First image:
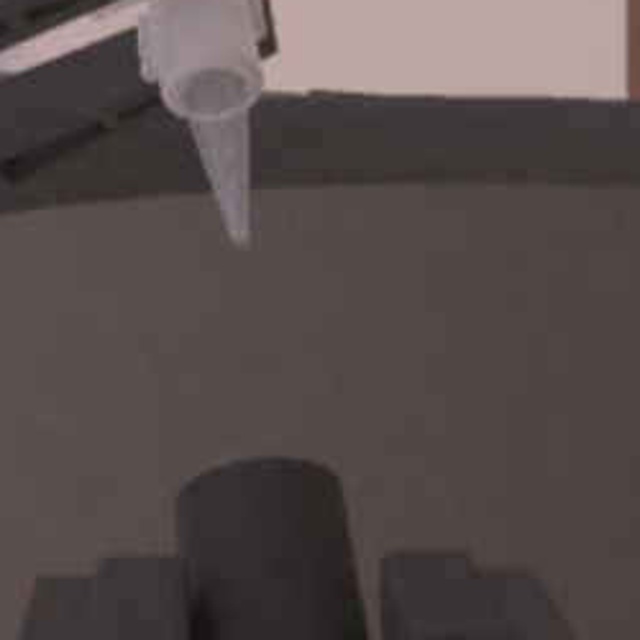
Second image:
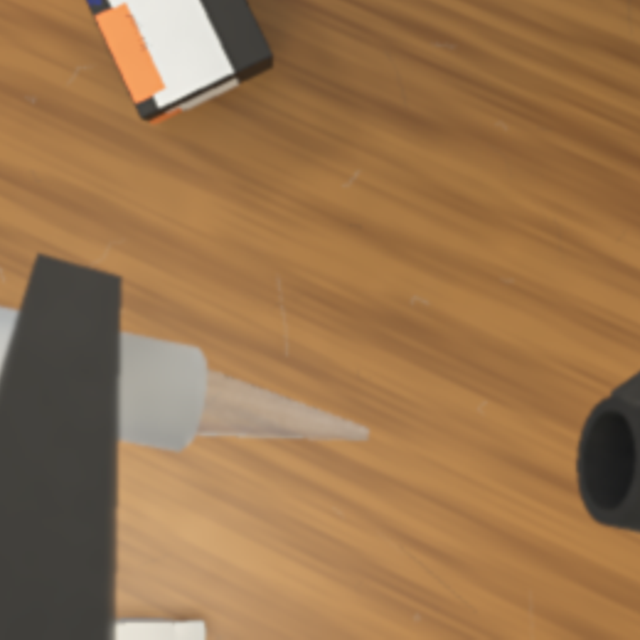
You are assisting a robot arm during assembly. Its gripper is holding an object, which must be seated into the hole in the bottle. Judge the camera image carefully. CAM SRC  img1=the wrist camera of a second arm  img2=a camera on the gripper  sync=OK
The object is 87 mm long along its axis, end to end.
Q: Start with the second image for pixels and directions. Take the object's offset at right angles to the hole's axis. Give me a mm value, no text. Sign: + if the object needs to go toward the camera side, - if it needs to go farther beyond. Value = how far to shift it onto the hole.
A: 2.9
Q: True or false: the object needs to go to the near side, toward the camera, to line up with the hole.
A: True
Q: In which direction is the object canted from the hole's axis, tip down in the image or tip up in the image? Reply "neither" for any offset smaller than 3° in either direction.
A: neither
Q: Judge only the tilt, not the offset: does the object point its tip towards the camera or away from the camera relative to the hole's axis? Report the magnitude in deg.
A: Away, 1°
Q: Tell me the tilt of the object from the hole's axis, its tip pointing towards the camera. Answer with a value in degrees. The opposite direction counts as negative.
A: -1
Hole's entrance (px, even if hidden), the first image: [258, 499]
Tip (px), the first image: [241, 243]
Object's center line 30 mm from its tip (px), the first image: [206, 53]
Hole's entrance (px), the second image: [608, 459]
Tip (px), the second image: [366, 433]
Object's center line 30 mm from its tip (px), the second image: [144, 390]
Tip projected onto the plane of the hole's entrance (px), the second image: [594, 483]
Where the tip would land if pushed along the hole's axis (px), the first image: [280, 516]
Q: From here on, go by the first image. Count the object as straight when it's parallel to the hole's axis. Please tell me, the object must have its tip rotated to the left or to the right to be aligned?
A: To the left.
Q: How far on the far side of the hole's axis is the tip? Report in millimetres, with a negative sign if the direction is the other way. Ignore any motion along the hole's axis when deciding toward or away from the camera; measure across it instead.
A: 4.1
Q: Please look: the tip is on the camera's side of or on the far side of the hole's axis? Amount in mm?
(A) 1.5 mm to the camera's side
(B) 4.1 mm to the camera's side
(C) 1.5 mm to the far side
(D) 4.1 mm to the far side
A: D
